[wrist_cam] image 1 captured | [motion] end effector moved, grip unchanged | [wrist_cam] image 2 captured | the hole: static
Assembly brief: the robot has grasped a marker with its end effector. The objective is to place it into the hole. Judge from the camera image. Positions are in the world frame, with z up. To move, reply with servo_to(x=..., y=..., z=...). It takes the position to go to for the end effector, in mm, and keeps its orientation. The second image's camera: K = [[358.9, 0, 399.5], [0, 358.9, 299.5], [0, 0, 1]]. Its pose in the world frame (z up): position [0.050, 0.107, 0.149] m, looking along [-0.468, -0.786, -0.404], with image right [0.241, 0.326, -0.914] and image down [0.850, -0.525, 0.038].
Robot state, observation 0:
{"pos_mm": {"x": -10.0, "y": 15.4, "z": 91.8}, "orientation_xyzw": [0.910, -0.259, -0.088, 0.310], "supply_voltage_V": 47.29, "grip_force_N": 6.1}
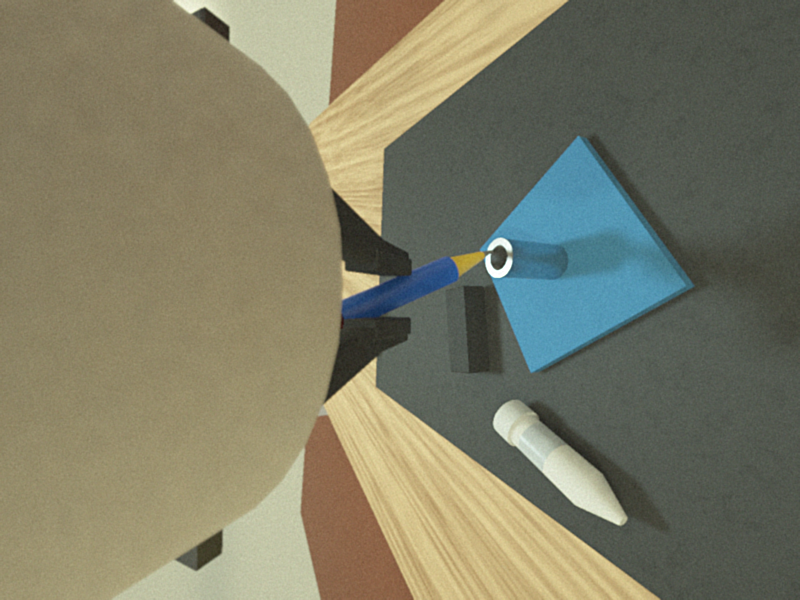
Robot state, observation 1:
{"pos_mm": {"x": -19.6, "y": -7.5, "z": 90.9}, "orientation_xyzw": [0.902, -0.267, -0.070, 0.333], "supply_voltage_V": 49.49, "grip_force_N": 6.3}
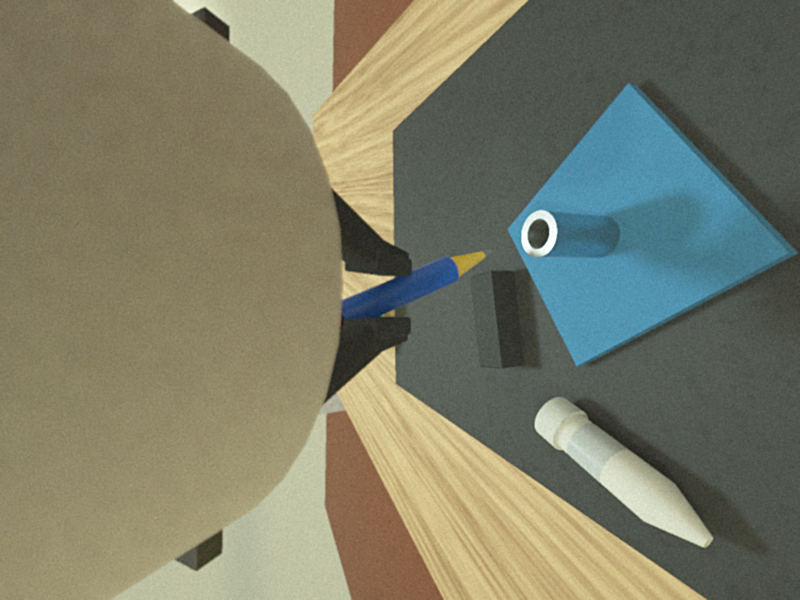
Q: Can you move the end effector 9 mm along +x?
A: servo_to(x=-10.6, y=-7.5, z=90.9)
